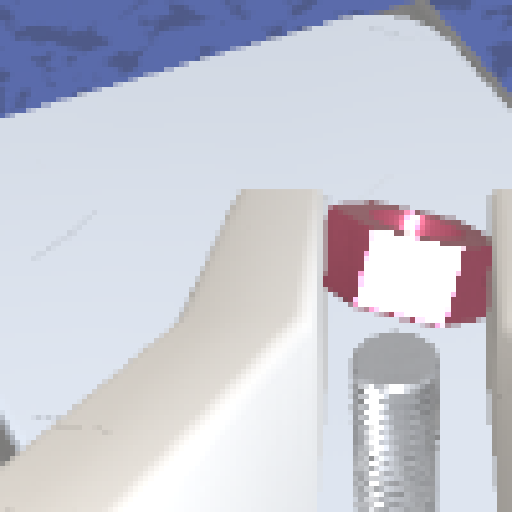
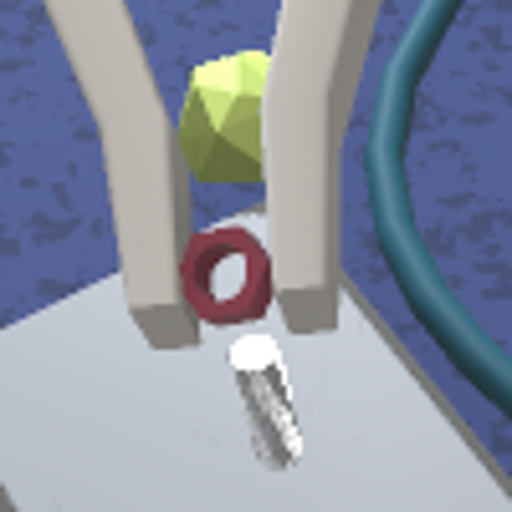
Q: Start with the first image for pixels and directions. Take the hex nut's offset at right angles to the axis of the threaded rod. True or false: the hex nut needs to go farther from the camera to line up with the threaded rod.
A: True
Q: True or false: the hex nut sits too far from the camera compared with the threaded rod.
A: False
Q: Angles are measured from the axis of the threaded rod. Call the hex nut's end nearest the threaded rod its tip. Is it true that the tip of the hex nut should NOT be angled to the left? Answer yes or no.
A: yes
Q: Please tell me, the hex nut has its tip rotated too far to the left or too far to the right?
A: Too far to the left.
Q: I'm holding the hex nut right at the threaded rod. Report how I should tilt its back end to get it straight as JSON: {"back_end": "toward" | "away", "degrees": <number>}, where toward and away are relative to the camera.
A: {"back_end": "toward", "degrees": 29}
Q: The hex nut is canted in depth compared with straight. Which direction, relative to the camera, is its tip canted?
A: Toward the camera
